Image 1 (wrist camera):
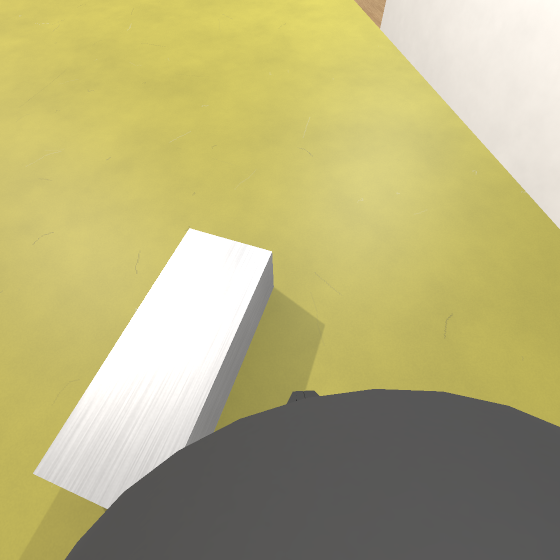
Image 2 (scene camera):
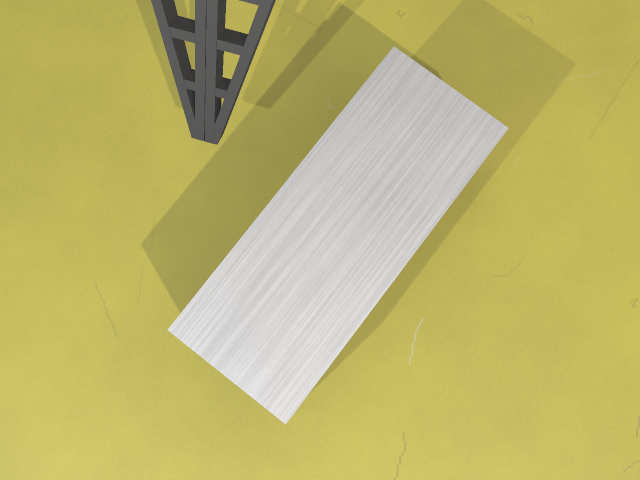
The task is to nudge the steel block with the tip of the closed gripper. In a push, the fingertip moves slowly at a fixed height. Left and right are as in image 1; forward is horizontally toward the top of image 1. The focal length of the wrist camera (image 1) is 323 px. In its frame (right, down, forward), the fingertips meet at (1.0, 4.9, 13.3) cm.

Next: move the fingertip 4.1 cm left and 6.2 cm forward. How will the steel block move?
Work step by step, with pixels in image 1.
The push goes from (303, 397) to (219, 271).
In image 1, it goes mostly up.
The center of mass is at (184, 356).
The push's line passes right of the center of mass.
Pushing up, right of the center of mass, turns it counterclockwise.
Answer: It slides, and turns counterclockwise by about 25° (seen from above).

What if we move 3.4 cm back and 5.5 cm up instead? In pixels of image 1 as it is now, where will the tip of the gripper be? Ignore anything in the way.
(324, 510)

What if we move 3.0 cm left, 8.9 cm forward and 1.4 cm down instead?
(246, 245)
